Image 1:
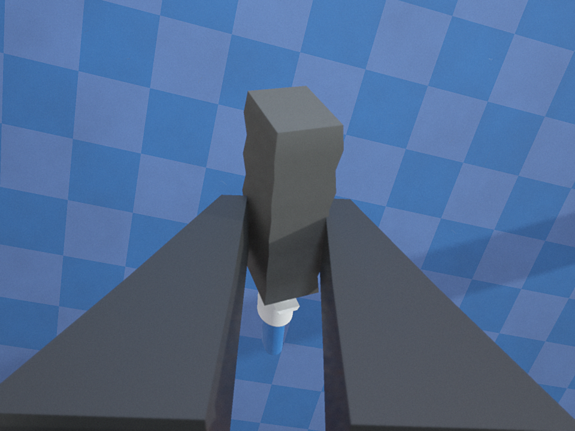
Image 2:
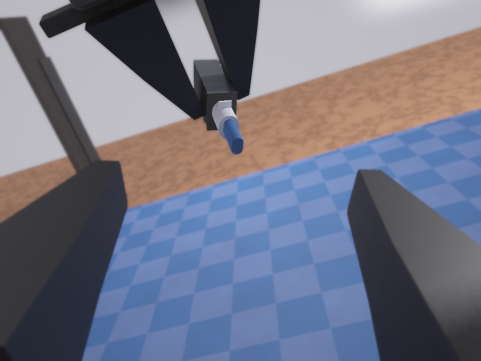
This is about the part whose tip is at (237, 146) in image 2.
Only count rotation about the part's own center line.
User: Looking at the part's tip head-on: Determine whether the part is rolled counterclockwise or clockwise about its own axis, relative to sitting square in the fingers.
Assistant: Clockwise
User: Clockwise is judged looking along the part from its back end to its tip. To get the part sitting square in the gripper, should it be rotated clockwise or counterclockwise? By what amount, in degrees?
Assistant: 22.1° clockwise
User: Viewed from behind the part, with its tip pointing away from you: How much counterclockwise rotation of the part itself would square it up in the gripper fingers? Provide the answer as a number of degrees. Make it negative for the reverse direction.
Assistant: -22.1
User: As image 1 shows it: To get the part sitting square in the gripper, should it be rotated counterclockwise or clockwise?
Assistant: Clockwise
